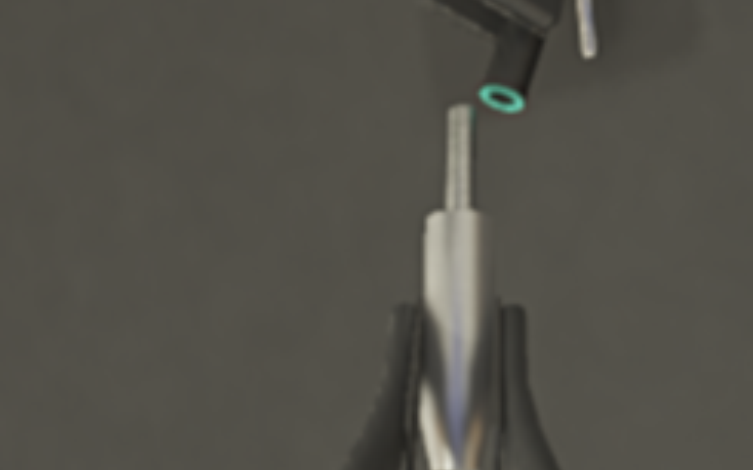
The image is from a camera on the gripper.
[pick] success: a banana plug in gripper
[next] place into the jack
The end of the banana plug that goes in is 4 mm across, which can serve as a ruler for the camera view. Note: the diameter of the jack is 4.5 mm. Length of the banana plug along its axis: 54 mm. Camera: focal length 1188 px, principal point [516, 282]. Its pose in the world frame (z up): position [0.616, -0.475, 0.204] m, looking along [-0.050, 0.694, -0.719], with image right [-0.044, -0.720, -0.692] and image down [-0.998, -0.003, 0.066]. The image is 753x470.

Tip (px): [462, 108]
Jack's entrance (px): [501, 98]
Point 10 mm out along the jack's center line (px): [482, 157]
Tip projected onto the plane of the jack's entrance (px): [469, 90]
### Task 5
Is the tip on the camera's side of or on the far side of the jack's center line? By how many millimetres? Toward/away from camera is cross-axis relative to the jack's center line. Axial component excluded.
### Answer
Far side, 0.9 mm
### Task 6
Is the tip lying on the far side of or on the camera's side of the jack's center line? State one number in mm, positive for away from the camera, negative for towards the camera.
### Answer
0.9
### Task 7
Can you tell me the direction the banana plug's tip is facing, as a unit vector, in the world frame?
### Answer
[0.93, 0.22, -0.29]
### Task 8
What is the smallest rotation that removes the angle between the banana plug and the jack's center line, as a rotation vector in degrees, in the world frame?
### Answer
[-6, 11, -10]
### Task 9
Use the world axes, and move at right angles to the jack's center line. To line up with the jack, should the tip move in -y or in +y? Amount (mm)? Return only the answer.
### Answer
-y, 3.8 mm
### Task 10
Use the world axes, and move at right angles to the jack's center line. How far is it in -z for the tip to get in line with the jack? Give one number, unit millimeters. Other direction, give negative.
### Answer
2.9
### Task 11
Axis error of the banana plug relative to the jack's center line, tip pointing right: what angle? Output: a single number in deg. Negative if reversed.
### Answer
-16.1
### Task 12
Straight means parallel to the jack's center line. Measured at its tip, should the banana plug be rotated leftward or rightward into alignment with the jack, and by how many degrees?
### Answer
Rightward, 16.1°
